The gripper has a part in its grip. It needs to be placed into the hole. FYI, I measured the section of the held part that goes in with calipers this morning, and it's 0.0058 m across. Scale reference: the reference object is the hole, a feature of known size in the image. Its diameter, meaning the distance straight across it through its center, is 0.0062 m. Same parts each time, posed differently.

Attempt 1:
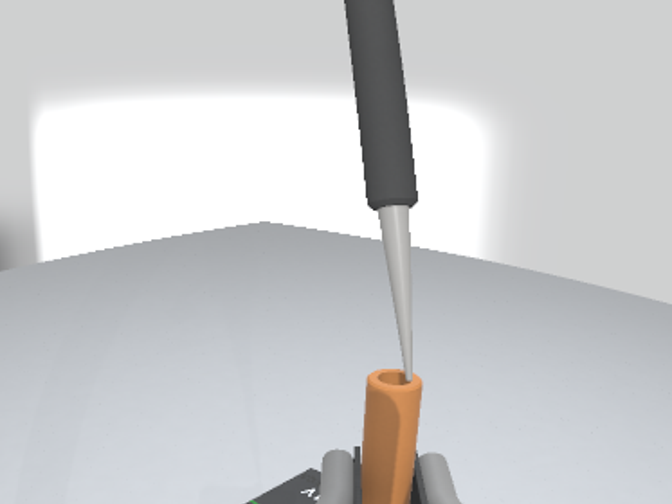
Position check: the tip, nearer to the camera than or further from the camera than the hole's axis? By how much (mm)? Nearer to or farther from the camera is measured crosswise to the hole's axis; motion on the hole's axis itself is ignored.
Nearer, 1.3 mm
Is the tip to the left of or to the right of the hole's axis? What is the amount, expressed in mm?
Right, 2.6 mm
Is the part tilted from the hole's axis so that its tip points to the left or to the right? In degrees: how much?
Right, 10°
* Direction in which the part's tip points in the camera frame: [0.09, 0.99, 0.13]

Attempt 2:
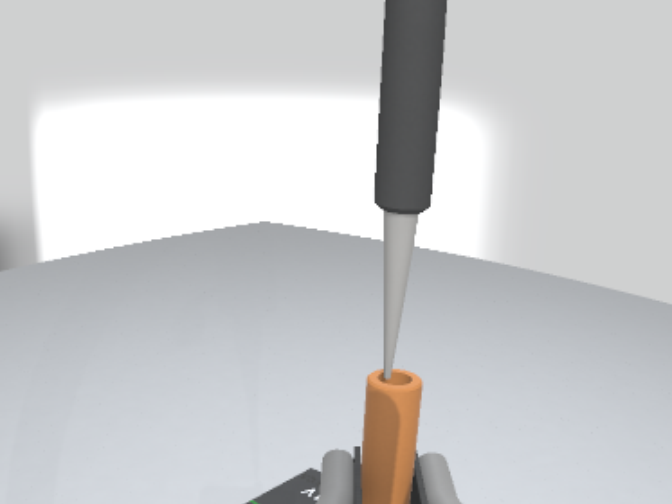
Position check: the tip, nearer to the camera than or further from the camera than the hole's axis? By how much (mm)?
Nearer, 0.4 mm
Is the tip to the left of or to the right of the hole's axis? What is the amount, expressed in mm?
Left, 1.4 mm
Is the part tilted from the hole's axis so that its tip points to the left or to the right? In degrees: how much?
Left, 1°
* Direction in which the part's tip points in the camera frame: [-0.04, 0.85, 0.53]

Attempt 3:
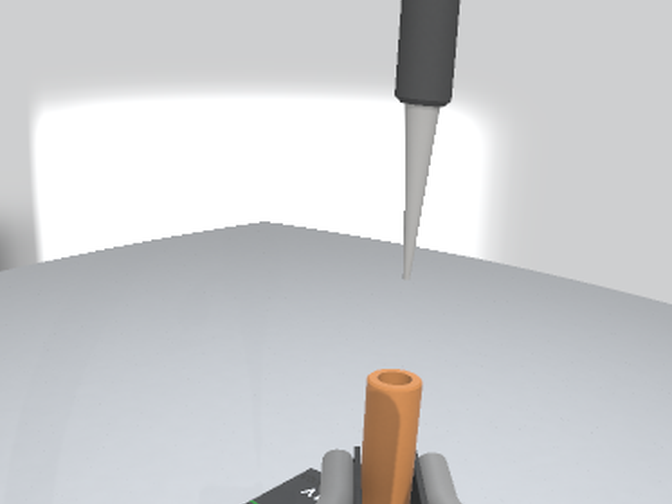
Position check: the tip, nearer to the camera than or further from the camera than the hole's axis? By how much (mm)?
Further, 3.6 mm
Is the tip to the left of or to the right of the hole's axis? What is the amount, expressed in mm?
Right, 0.6 mm
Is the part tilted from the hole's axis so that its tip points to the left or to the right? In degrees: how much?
Left, 1°
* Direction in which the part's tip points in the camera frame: [-0.05, 0.85, 0.53]

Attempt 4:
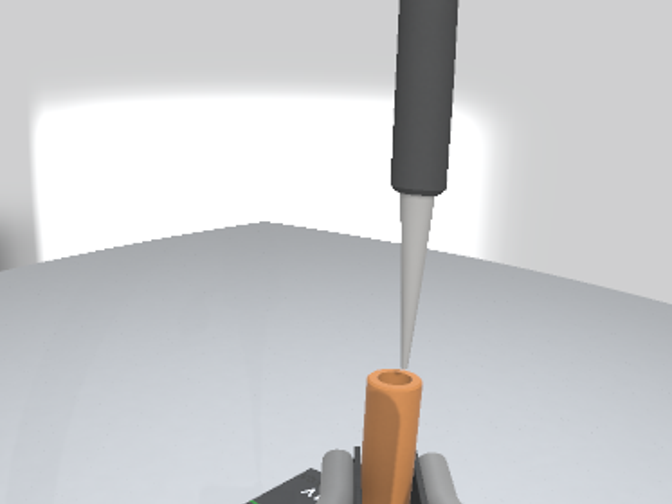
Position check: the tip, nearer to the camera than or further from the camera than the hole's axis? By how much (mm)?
Nearer, 1.3 mm
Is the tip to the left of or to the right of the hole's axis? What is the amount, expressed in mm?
Right, 1.5 mm
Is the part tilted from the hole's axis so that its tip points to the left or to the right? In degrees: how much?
0°
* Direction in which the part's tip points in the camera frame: [-0.03, 0.89, 0.45]

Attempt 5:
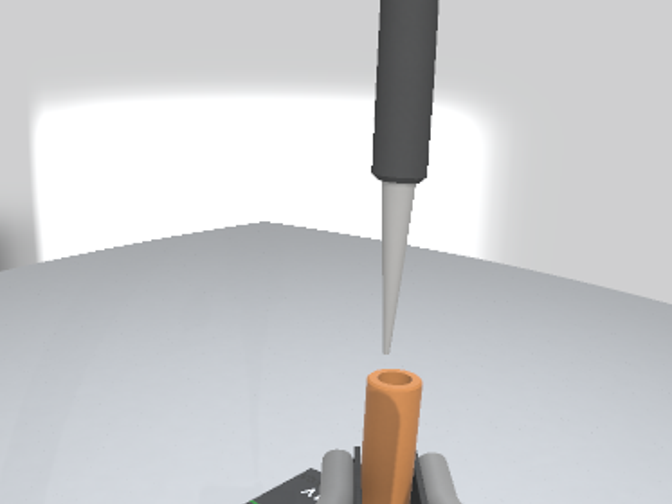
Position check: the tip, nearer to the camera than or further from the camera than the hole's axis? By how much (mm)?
Further, 0.7 mm
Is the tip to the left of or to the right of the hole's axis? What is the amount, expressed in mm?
Left, 1.9 mm
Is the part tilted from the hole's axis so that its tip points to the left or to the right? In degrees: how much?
0°
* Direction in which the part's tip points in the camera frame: [-0.04, 0.88, 0.47]

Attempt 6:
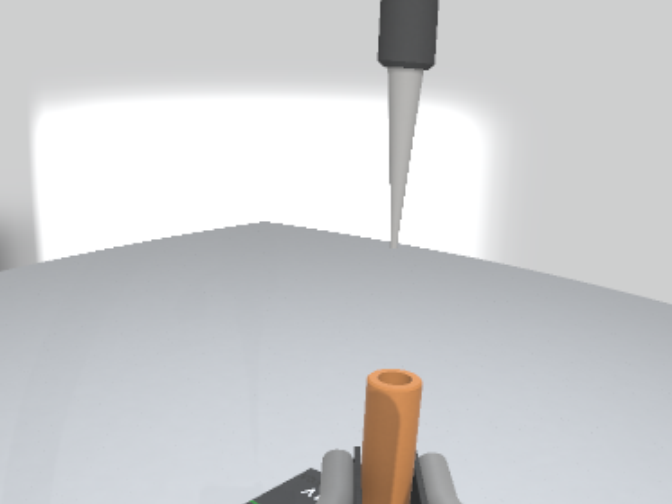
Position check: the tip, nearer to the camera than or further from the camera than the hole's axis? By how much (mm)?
Further, 2.4 mm
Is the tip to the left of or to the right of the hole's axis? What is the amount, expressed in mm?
Left, 1.9 mm
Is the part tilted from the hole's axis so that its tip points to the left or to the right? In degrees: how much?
Left, 1°
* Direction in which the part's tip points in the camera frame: [-0.04, 0.87, 0.49]

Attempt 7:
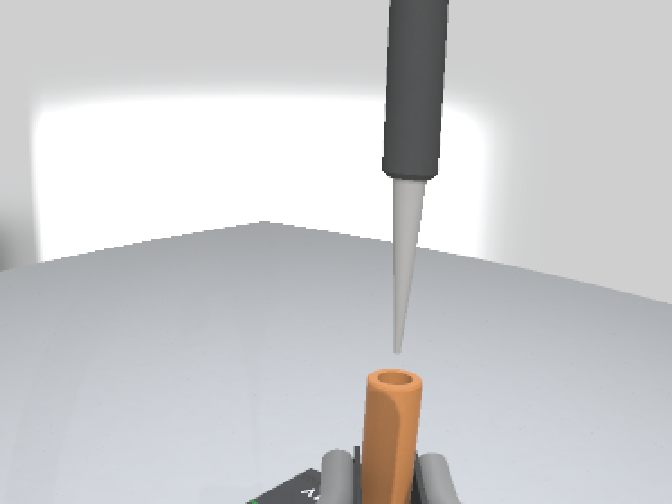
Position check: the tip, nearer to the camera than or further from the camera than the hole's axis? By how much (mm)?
0.0 mm
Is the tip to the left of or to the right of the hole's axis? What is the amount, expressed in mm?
0.0 mm
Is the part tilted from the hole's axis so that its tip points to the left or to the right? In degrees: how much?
0°
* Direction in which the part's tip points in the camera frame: [-0.03, 0.89, 0.45]

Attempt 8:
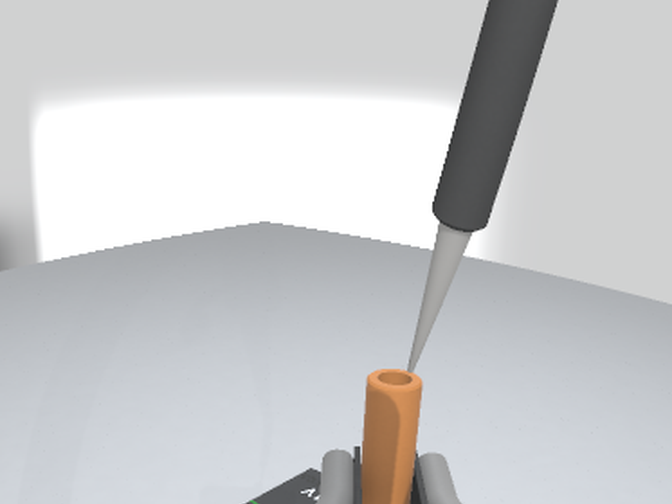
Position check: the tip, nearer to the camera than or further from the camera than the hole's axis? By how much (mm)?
Further, 2.8 mm
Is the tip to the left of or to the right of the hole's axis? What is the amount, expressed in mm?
Right, 2.6 mm
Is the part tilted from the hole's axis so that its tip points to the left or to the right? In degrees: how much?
Left, 10°
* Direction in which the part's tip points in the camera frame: [-0.18, 0.72, 0.67]
